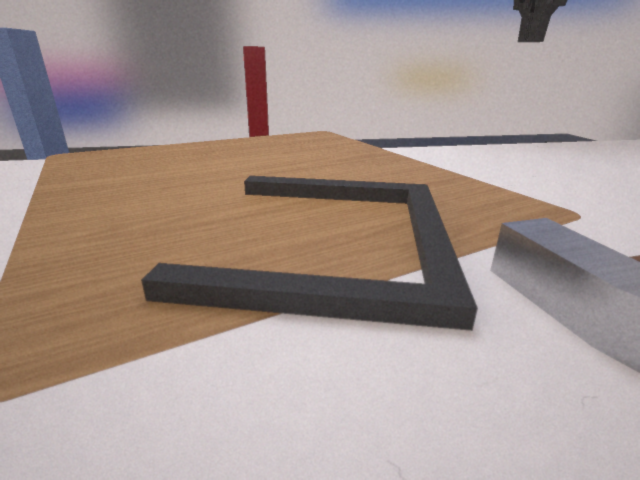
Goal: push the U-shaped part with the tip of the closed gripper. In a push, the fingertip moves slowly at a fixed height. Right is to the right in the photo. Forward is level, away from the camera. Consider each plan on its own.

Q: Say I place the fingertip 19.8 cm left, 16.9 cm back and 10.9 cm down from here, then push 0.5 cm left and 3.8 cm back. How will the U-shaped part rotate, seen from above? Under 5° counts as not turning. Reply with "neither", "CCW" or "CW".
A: neither

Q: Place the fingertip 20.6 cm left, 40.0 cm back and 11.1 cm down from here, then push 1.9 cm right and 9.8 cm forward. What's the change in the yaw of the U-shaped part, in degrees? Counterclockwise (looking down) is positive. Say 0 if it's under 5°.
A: 13

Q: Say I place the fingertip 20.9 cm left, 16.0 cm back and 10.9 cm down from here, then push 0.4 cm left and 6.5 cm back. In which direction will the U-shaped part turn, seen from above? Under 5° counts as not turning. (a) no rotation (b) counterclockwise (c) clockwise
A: a

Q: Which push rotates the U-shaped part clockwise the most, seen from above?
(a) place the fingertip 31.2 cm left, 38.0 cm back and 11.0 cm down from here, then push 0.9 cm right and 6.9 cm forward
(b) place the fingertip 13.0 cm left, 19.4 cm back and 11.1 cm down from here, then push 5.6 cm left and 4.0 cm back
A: (a)
